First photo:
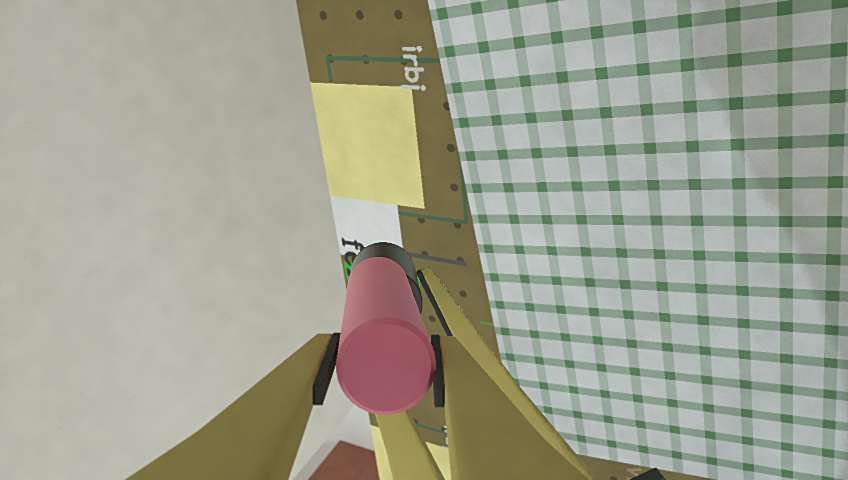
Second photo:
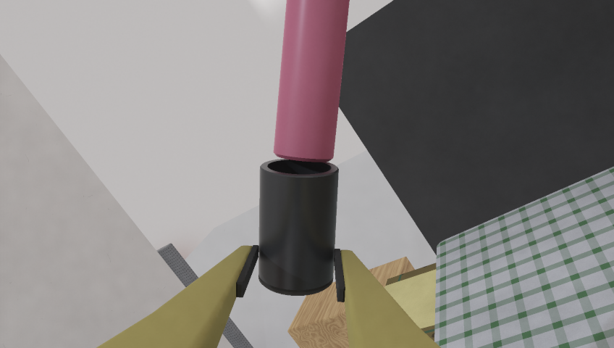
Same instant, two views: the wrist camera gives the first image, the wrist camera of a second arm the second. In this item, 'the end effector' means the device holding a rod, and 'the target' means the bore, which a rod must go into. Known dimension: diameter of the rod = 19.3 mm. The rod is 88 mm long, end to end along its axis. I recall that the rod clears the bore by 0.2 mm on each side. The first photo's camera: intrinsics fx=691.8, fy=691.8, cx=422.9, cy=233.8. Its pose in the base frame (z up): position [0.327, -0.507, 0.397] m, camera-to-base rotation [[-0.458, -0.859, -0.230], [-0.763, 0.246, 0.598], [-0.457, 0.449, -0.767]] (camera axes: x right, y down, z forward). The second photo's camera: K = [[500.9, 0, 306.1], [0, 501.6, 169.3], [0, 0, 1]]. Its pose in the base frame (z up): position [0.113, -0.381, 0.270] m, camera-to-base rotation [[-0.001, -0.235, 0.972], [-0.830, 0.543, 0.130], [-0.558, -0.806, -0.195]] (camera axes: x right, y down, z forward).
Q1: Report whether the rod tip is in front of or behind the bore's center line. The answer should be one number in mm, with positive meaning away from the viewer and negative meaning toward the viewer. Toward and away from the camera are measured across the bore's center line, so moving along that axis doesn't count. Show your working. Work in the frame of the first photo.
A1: The first photo: tip at (378, 286), bore at (385, 304)
The second photo: tip at (303, 158), bore at (299, 166)
Let g be the gap along the axis, d the offset away from the first photo's camera, and s the offset to the right in the first photo
s ≈ -2.0 mm
In the first photo it looks -6.0 mm out along the axis: 0.32 g + 0.95 d + 0.01 s = -6.0
In the second photo it looks 2.7 mm out along the axis: 0.97 g - 0.21 d - 0.1 s = 2.7
Solving: g = 1.1 mm, d = -6.7 mm
Answer: -6.7

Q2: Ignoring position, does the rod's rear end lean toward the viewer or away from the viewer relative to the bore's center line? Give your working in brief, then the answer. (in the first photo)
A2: If it were straight, the rod would be seen about 17° from end-on
It's seen about 10° from end-on
Its rear end leans 17 - 10 = 7° toward the viewer, so its tip points away from the viewer
Answer: toward

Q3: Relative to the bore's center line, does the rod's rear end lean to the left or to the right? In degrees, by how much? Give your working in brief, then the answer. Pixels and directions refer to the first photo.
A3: Tip at (378, 286)
50 mm back along its center line: (381, 322)
If it were straight, that would be at (380, 345)
The difference has a component of 2.5 px to the right
At about 4.07 px/mm, that's 2.5 / 4.07 = 0.6 mm
Its rear end leans asin(0.6 / 50) = 1° that way, so its tip points to the left
Answer: 1° right
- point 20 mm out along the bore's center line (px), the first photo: (386, 326)
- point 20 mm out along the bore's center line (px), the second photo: (301, 100)
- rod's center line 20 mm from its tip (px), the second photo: (309, 94)
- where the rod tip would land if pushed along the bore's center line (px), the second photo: (302, 161)
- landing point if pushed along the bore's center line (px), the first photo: (378, 285)
